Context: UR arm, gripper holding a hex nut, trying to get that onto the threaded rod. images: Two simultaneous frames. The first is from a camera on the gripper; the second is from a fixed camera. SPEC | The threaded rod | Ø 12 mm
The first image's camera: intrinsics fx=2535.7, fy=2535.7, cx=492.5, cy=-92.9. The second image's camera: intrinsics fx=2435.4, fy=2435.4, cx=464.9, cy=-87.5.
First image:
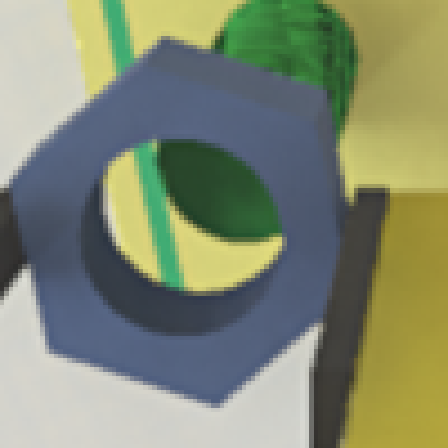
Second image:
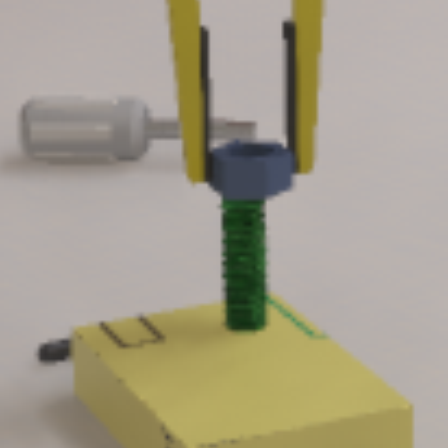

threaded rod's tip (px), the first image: (243, 161)
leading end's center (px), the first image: (199, 197)
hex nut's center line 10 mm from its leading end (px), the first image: (181, 237)
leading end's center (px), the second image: (251, 188)
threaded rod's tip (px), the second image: (242, 199)
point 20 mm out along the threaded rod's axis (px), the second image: (240, 126)
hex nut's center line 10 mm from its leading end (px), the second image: (250, 151)
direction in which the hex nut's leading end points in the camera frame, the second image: [0.01, 0.98, 0.20]
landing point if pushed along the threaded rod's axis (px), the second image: (251, 196)
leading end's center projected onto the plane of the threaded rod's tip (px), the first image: (203, 189)
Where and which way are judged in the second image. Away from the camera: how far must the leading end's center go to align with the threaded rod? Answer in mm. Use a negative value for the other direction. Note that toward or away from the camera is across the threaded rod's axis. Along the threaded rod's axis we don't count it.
-2
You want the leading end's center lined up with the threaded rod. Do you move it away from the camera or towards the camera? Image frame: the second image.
towards
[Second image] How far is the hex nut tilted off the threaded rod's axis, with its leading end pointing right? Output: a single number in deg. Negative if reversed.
0.0
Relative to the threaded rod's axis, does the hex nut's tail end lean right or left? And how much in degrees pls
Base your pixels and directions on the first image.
0.0°
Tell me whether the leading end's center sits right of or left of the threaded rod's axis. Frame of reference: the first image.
left
